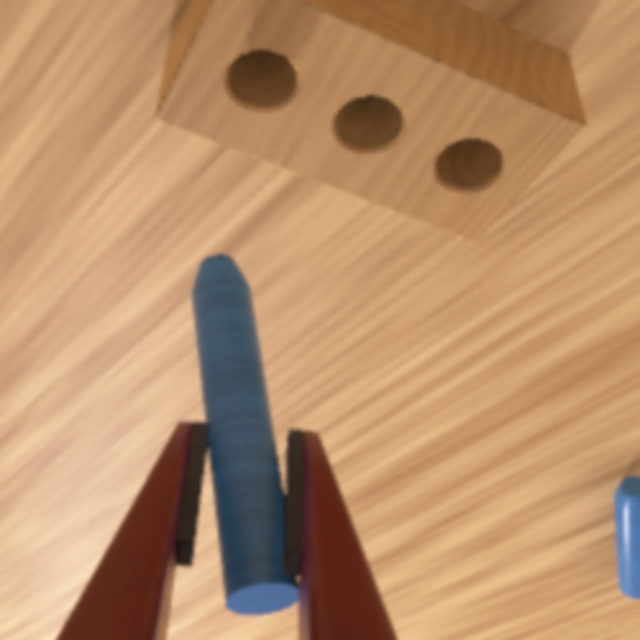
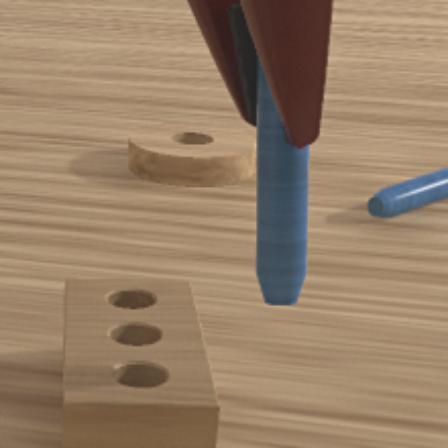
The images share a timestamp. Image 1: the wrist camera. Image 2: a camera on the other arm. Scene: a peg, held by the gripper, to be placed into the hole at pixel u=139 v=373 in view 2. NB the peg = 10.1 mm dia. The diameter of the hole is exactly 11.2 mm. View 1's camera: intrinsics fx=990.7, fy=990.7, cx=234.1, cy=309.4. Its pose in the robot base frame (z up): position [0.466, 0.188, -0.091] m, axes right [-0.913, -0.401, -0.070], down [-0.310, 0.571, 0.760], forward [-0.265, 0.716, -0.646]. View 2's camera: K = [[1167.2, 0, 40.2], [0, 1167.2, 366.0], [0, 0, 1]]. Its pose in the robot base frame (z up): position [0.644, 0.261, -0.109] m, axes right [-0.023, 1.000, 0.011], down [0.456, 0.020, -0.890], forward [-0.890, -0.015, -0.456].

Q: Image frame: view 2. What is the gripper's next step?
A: Swing the peg's rear end 5 deg to the right and 9 deg toward the viewer, pivoting on its tip. Shift the peg 27.2 mm to the left and 9.6 mm toward the viewer. Then slide it straight in.
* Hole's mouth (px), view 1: [261, 81]
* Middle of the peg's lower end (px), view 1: [217, 267]
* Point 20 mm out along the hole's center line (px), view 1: [254, 166]
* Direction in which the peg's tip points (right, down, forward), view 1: [-0.11, -0.77, 0.63]
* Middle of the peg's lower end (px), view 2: [280, 301]
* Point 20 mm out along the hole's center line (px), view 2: [144, 283]
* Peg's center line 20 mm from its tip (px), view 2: [282, 204]
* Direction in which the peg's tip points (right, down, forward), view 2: [0.05, 0.95, 0.30]
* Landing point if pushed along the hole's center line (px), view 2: [273, 364]
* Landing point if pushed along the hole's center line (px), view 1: [224, 209]
